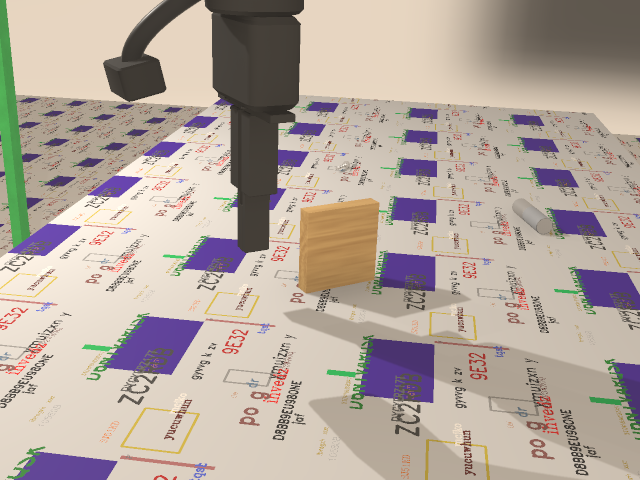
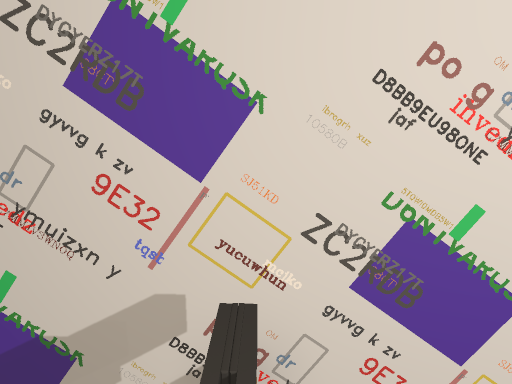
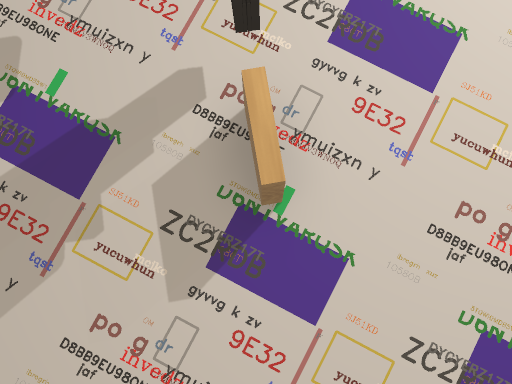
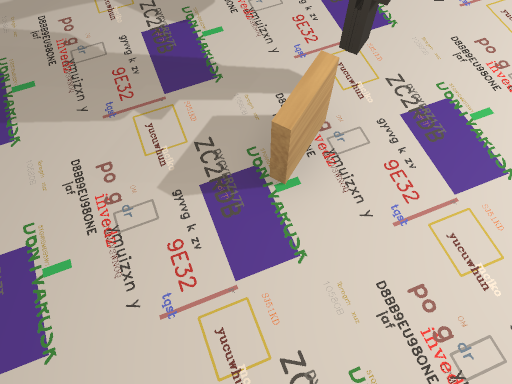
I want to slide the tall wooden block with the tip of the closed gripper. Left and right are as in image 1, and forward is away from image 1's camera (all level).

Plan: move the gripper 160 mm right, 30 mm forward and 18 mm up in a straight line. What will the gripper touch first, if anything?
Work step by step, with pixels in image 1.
Path of the gripper's tip: [253, 248] to [449, 221]
Height above the table: 45 mm to 63 mm
After 37 mm, a finger hits the tall wooden block at [306, 211].
Answer: The tall wooden block
